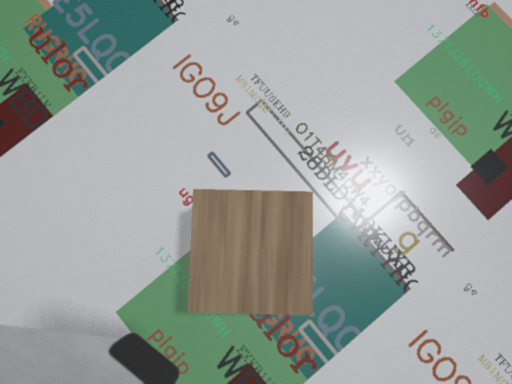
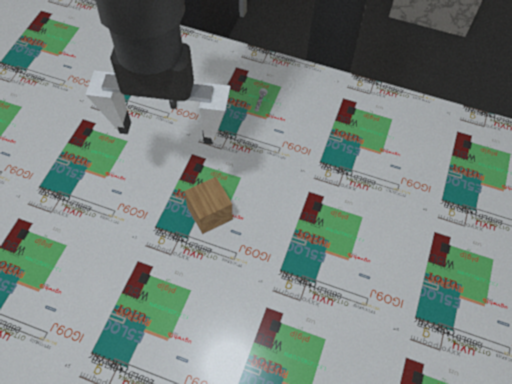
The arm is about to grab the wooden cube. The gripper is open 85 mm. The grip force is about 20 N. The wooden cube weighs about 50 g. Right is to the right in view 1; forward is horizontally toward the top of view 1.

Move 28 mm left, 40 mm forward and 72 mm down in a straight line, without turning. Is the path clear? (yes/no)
yes
